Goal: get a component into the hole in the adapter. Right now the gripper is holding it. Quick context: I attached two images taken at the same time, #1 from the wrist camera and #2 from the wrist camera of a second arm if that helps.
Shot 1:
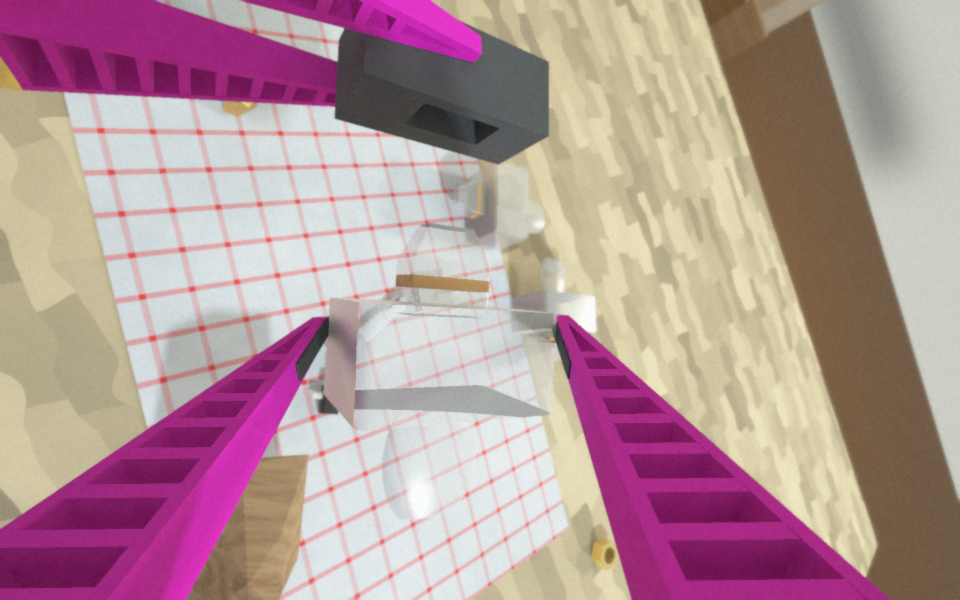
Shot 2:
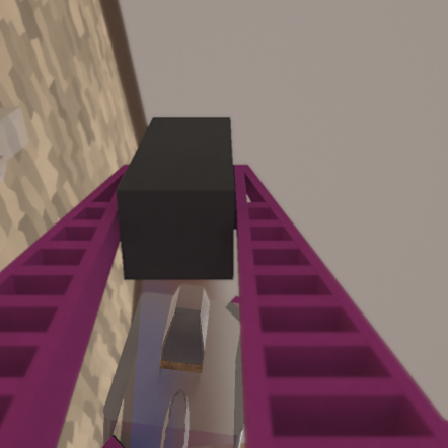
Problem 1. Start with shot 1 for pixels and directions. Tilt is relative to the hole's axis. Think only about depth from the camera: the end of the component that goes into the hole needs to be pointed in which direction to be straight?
Away from the camera
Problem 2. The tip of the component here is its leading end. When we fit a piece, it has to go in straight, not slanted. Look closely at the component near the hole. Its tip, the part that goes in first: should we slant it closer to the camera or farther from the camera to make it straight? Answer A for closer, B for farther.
B
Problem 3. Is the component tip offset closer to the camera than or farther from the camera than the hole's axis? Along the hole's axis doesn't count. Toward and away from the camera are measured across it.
Farther
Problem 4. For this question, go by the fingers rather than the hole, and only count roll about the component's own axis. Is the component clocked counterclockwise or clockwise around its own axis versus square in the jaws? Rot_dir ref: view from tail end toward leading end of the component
Clockwise
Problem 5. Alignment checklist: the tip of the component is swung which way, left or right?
right
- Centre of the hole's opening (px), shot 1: (452, 126)
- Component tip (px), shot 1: (446, 227)
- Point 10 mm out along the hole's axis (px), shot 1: (451, 159)
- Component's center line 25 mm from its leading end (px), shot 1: (440, 315)
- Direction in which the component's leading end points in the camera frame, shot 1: [0.07, -1.00, 0.00]
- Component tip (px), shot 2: (190, 299)
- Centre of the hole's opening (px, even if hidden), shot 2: (195, 218)
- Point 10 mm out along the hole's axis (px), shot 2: (196, 247)
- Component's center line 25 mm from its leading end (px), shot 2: (183, 358)
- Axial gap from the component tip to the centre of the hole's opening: 0.029 m
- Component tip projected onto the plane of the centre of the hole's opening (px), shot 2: (187, 218)
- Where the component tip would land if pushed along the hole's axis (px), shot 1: (449, 129)
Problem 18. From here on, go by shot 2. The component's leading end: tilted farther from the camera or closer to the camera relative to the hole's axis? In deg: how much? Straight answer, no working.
1° closer
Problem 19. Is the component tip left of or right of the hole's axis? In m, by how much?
0.002 m left
